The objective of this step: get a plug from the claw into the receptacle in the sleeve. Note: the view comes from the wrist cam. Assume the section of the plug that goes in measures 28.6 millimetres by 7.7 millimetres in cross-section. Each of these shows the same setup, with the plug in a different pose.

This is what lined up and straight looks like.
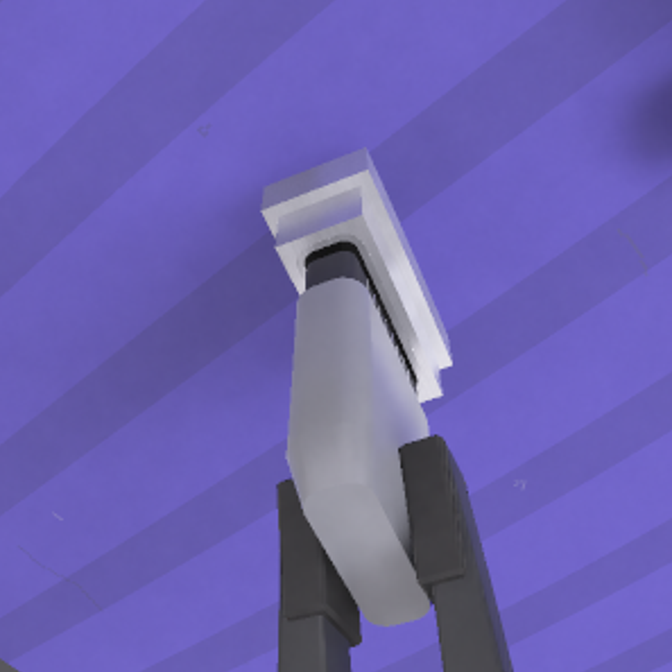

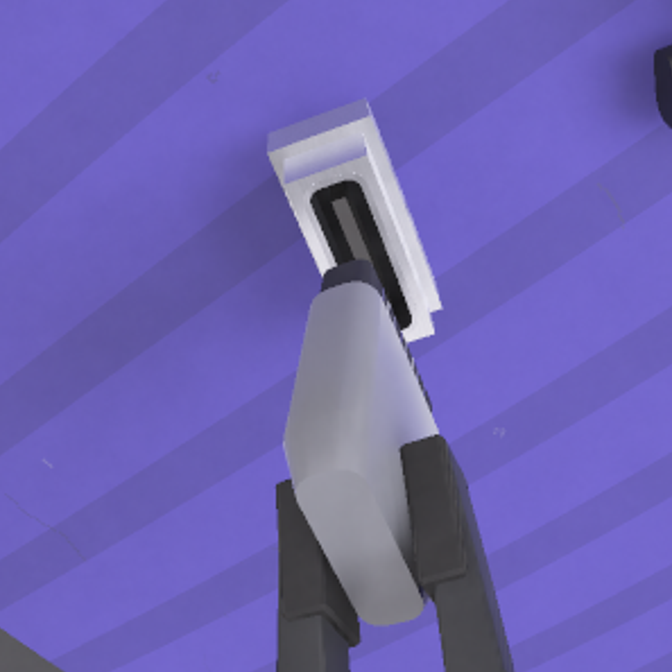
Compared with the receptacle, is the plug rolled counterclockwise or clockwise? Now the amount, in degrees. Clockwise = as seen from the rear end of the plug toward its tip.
counterclockwise, 3°

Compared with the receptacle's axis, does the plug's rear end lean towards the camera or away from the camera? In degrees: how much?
towards, 4°

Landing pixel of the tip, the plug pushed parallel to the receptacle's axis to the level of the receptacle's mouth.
[372, 293]

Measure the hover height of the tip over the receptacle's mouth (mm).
14.4 mm

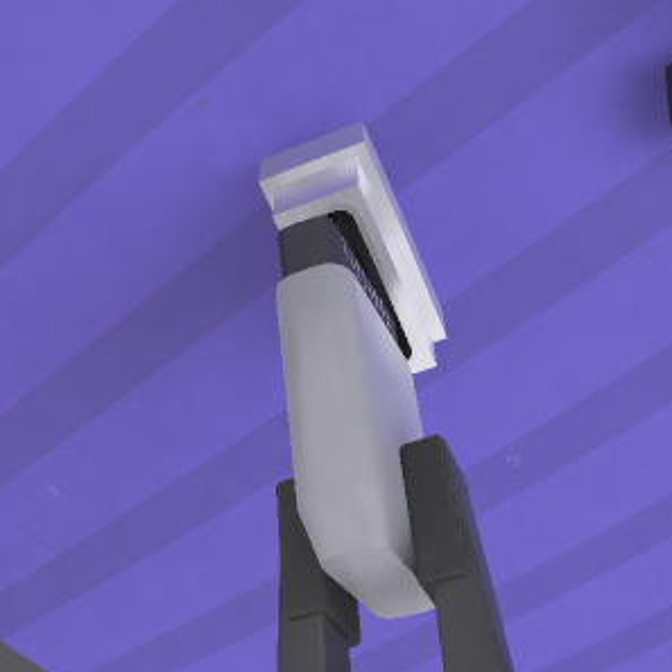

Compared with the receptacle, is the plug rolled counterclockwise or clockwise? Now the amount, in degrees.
counterclockwise, 1°

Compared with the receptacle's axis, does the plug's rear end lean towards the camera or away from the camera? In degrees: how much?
away, 20°

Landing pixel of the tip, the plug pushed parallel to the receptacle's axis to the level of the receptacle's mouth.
[339, 249]

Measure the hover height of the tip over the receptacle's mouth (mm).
9.1 mm

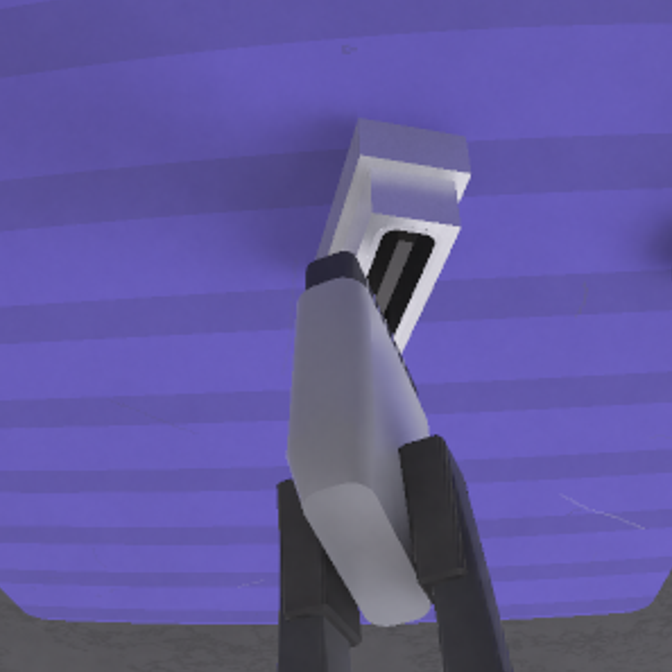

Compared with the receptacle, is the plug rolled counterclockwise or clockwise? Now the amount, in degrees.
counterclockwise, 35°

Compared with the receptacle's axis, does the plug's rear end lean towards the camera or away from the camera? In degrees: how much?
towards, 20°

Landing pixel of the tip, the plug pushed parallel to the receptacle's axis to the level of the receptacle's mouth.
[362, 275]

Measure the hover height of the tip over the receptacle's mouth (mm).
11.2 mm

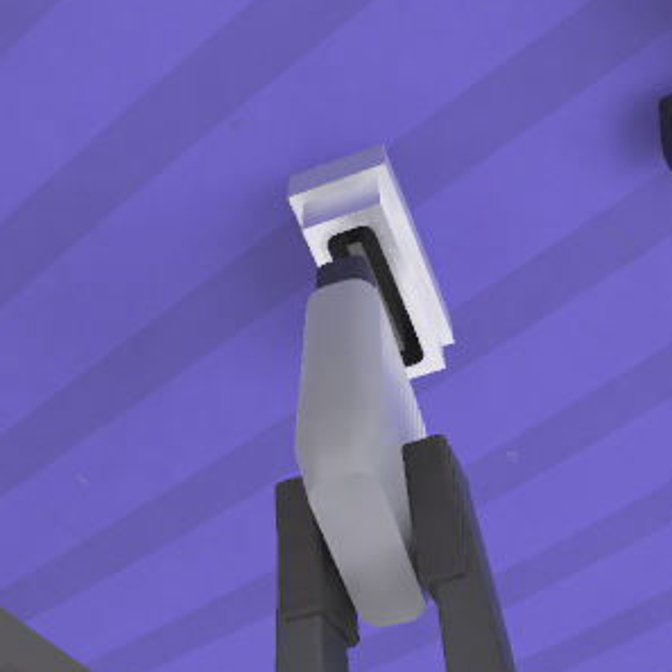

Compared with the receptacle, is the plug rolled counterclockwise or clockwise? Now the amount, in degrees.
clockwise, 3°

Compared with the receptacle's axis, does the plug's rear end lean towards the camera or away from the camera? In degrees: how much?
towards, 3°

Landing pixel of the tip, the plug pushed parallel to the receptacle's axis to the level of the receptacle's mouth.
[365, 275]

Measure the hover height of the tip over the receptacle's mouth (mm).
18.8 mm
